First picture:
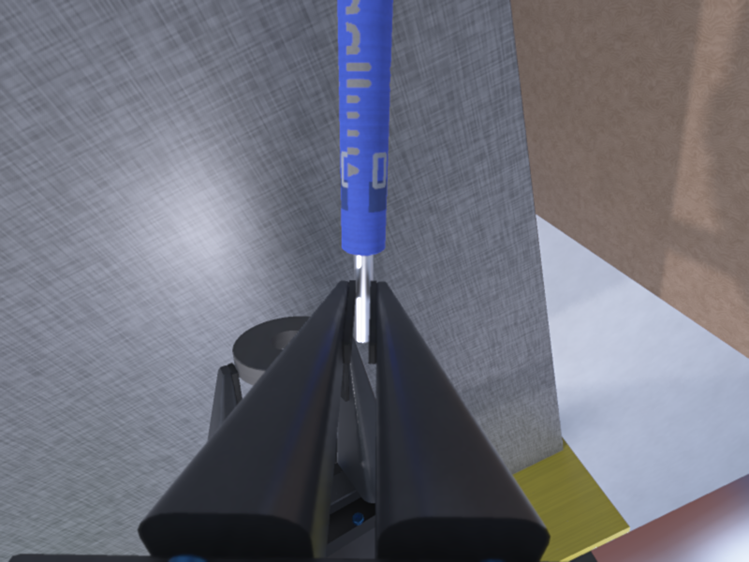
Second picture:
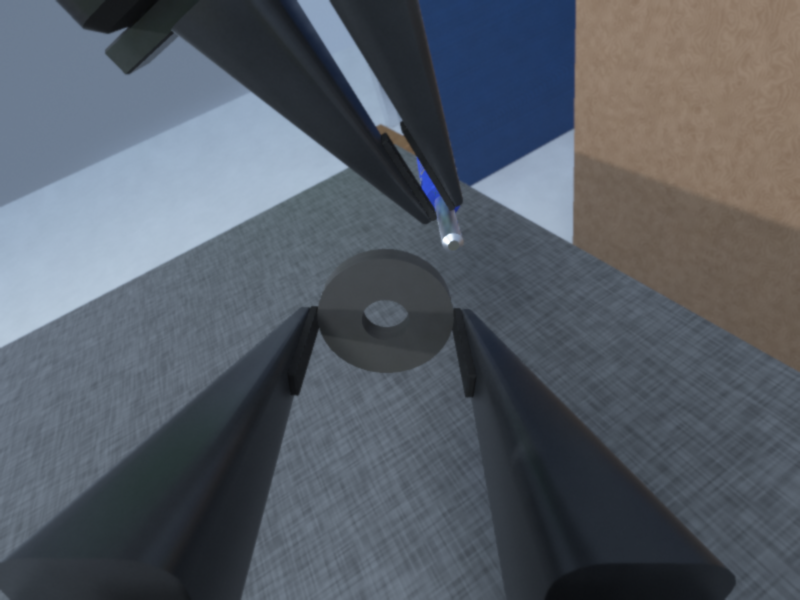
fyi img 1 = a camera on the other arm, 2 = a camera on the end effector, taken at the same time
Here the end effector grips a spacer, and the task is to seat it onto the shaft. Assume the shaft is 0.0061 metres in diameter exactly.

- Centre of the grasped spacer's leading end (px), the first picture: (289, 339)
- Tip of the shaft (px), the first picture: (362, 340)
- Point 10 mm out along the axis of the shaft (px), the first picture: (362, 364)
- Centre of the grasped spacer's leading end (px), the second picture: (386, 308)
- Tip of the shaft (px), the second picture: (453, 245)
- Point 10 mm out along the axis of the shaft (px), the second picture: (457, 262)
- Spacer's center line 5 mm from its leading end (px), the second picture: (385, 317)
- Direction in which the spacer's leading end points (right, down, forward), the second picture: [0.00, -0.51, 0.86]
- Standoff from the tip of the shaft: 4 mm
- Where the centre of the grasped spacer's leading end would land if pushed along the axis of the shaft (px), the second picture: (386, 300)
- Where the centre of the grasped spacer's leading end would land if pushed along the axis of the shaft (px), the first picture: (288, 330)
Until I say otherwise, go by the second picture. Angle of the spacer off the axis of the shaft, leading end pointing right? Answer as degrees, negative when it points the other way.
0
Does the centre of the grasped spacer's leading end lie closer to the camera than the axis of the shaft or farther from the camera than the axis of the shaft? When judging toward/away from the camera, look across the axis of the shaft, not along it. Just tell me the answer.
Farther
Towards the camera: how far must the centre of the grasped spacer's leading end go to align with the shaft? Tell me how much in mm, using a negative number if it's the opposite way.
17
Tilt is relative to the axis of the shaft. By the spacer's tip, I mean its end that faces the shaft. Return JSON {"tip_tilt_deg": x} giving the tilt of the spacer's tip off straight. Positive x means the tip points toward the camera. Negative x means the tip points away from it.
{"tip_tilt_deg": -4}
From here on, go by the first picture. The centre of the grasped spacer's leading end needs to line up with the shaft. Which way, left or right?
Right
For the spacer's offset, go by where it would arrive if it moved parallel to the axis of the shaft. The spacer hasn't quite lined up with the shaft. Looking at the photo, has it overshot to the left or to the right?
It has overshot to the left.
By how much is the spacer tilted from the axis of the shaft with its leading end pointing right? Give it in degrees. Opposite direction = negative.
-1
